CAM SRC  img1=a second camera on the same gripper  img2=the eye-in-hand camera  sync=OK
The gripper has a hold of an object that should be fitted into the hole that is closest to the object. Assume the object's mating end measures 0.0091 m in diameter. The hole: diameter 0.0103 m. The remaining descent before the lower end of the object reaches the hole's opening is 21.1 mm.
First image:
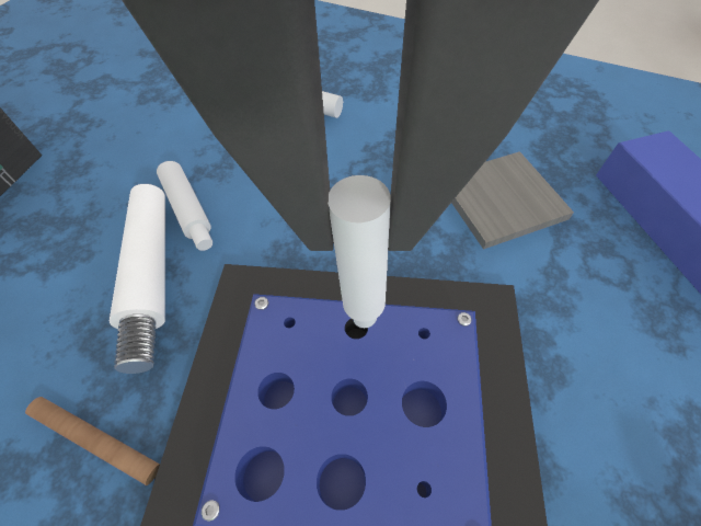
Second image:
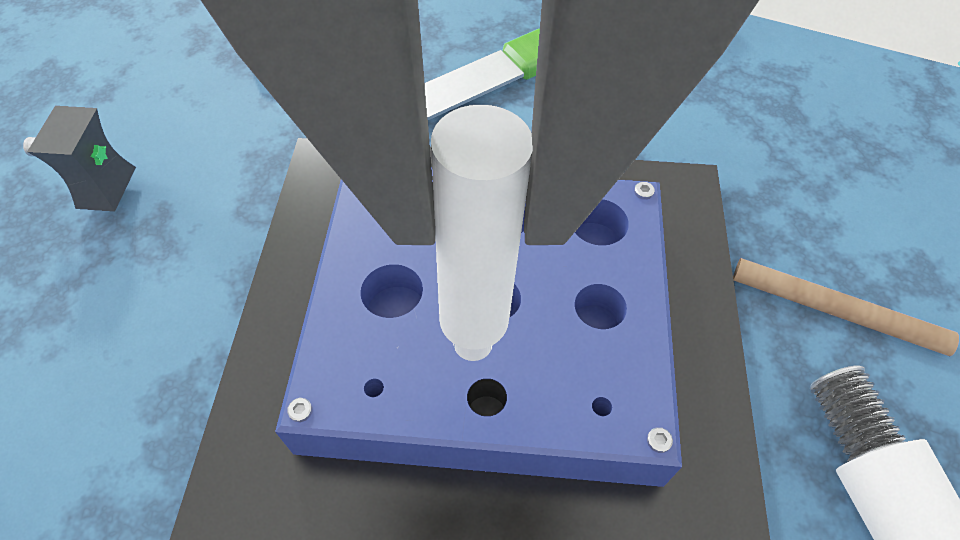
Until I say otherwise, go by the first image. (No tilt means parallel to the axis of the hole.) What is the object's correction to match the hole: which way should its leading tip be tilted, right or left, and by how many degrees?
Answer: Left, 2 degrees
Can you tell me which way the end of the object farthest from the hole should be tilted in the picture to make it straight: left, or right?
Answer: Right
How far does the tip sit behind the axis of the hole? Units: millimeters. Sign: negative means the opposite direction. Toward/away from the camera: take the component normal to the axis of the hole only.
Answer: -4.8
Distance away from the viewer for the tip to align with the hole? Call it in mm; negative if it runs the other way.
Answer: 4.8
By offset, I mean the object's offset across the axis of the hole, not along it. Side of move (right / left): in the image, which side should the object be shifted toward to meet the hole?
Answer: Left
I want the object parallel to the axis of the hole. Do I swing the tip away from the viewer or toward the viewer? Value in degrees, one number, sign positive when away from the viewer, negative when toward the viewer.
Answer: 0
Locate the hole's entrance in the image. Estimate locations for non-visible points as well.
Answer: (356, 327)
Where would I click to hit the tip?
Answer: (364, 317)
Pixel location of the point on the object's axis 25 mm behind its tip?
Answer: (363, 285)
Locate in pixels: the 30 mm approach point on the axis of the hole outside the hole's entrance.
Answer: (355, 295)
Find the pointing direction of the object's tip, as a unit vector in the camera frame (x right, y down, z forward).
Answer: [0.03, 0.53, 0.85]
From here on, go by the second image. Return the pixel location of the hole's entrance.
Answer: (486, 397)
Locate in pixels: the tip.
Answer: (473, 343)
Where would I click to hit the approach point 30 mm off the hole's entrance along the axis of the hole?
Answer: (488, 345)
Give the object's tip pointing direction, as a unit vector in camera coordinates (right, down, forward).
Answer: [-0.03, 0.54, 0.84]
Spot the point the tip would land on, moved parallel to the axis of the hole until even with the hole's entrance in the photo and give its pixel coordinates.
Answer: (473, 379)
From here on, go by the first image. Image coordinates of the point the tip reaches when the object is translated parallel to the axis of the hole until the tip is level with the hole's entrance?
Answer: (364, 338)
